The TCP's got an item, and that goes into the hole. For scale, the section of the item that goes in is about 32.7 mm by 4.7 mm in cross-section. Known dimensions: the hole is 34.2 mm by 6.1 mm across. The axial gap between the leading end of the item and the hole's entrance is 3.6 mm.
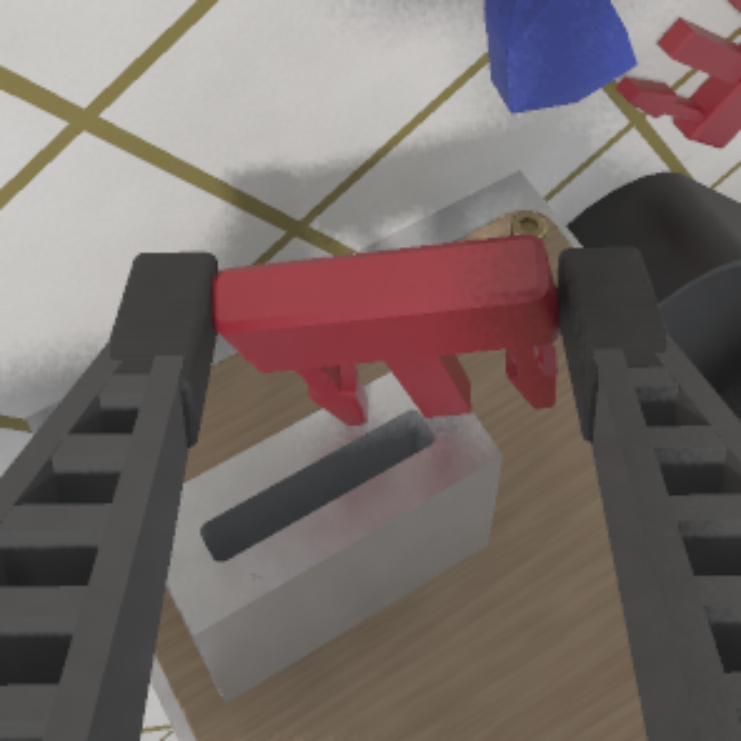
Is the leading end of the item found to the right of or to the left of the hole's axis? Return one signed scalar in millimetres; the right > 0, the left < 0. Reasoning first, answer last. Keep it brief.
Leading end at x=448, y=400, hole at x=320, y=483
Gap along the axis ≈ 3.6 mm
Pushed straight in, it lands at x=447, y=411
Its miss has a component of 128.6 px to the right
Scale that way ≈ 7.23 px/mm
Offset = 128.6 / 7.23 = 17.8 mm
Final answer: 17.8
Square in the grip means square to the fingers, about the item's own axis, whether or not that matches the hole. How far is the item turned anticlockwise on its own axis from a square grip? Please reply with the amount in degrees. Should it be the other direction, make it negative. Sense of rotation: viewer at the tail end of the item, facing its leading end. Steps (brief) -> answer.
Across its leading end, its midline runs from x=344, y=410 to x=554, y=390
Square in the fingers, that would run from x=344, y=408 to x=554, y=392
So it's rolled about 1° anticlockwise
Final answer: 1
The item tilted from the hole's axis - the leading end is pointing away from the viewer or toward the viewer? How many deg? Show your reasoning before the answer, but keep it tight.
Leading end at x=448, y=400
30 mm back along its center line: x=403, y=330
If it were straight, that would be at x=456, y=288
The difference has a component of 35.6 px toward the viewer
At about 7.36 px/mm, that's 35.6 / 7.36 = 4.8 mm
Its tail end leans asin(4.8 / 30) = 9° that way, so its leading end points away from the viewer
Final answer: away, 9°
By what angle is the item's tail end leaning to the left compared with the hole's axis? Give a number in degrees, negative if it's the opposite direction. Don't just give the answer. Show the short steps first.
Leading end at x=448, y=400
30 mm back along its center line: x=403, y=330
If it were straight, that would be at x=456, y=288
The difference has a component of 54.2 px to the left
At about 8.47 px/mm, that's 54.2 / 8.47 = 6.4 mm
Its tail end leans asin(6.4 / 30) = 12° that way, so its leading end points to the right
Final answer: 12
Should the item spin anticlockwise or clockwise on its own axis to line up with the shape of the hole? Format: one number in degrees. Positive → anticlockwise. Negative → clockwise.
30
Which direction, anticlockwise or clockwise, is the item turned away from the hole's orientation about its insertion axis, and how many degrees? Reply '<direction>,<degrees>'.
clockwise,30
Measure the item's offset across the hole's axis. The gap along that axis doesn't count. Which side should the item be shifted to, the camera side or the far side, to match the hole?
The camera side, 10.1 mm.
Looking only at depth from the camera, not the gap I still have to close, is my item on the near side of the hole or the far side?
It's on the far side.
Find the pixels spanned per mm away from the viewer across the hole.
7.0
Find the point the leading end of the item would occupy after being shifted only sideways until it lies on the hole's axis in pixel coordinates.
x=318, y=472
